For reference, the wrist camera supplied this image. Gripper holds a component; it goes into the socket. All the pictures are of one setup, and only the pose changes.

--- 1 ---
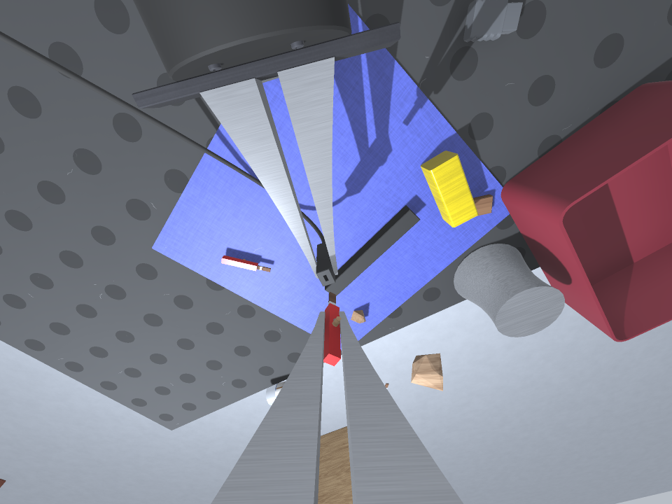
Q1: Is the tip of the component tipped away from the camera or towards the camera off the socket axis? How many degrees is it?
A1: away, 2°

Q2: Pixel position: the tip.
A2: (332, 293)

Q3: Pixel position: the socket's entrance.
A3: (325, 278)

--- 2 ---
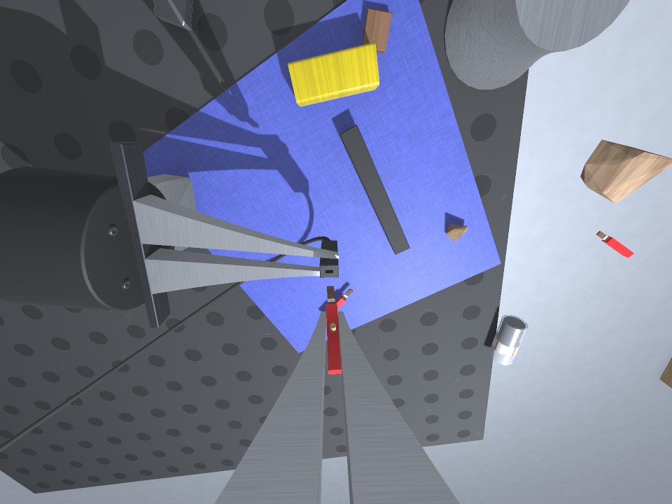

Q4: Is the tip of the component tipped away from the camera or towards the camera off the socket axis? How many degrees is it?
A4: towards, 21°

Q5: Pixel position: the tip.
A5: (330, 286)

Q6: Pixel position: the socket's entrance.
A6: (329, 271)

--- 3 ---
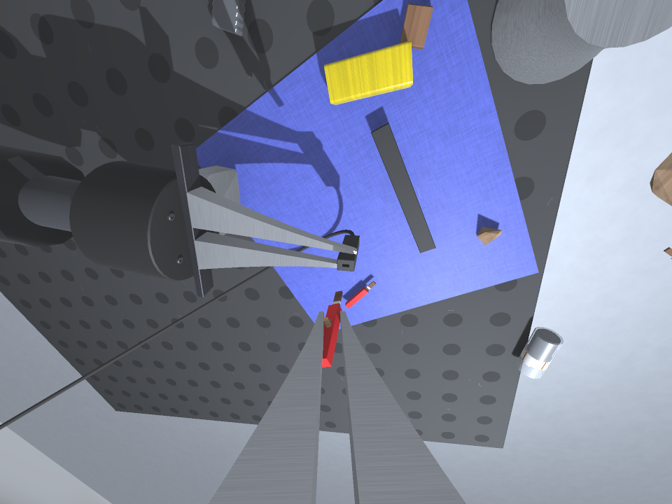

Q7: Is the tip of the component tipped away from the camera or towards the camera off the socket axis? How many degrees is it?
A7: towards, 3°

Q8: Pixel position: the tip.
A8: (339, 292)

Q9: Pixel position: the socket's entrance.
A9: (345, 265)

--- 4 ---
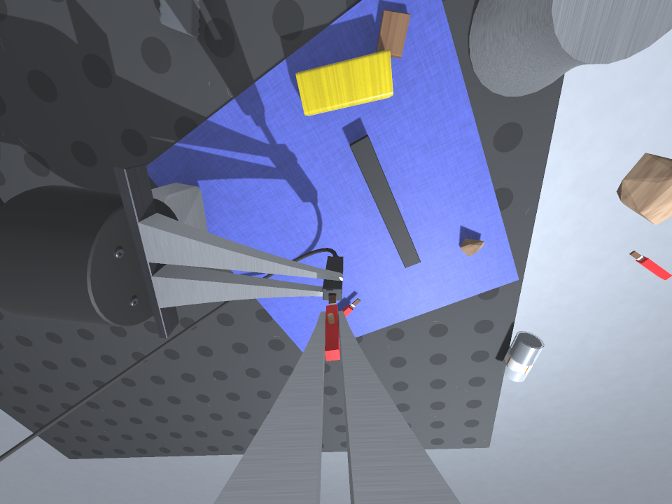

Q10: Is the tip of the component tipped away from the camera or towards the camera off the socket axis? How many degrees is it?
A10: away, 7°

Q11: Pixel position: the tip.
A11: (332, 296)

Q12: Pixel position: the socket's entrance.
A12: (332, 294)

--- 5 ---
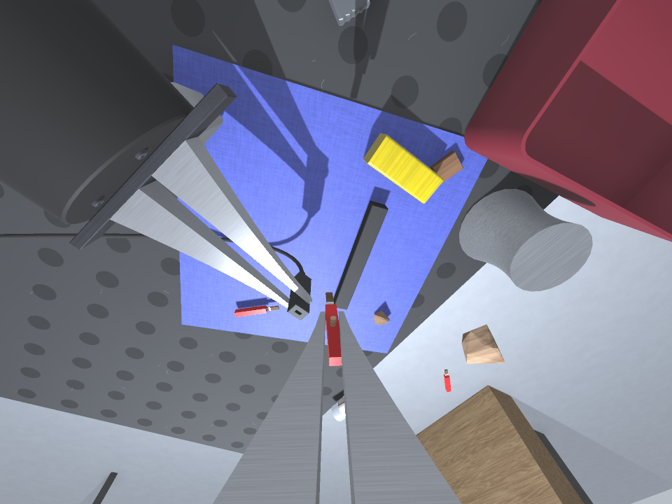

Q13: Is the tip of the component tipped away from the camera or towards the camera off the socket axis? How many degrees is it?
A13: 0°

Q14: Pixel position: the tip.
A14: (329, 293)

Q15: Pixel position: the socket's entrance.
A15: (298, 312)

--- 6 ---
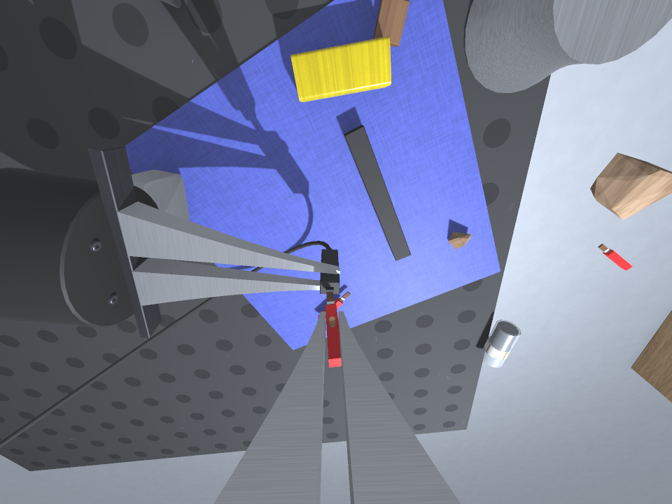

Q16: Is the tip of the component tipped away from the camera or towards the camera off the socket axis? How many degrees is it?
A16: towards, 1°

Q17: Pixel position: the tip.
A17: (329, 292)

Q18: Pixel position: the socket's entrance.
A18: (329, 288)

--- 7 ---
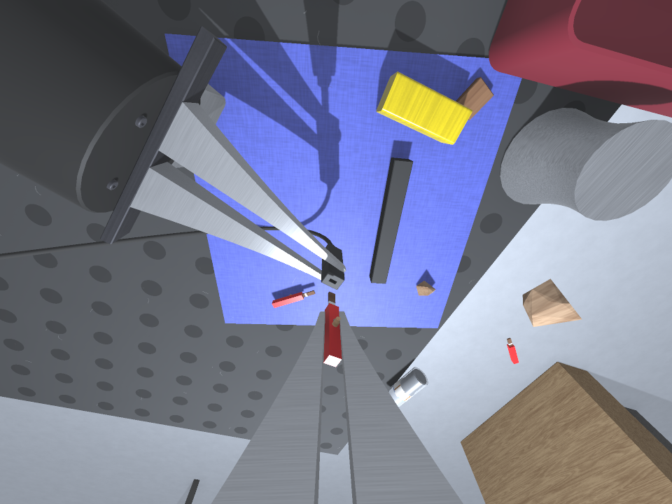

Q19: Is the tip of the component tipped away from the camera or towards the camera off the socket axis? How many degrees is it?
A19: 0°

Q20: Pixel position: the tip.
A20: (331, 293)

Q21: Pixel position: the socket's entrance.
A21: (332, 281)

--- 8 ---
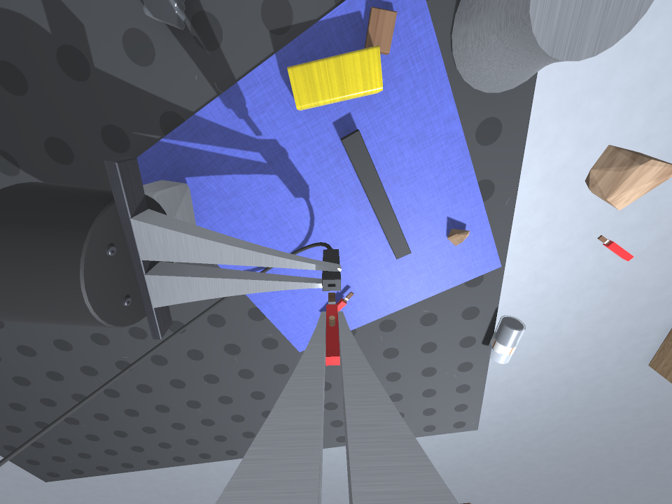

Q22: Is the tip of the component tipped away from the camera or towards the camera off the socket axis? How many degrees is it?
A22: 0°

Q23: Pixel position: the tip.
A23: (331, 293)

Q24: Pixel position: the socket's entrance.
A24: (331, 285)
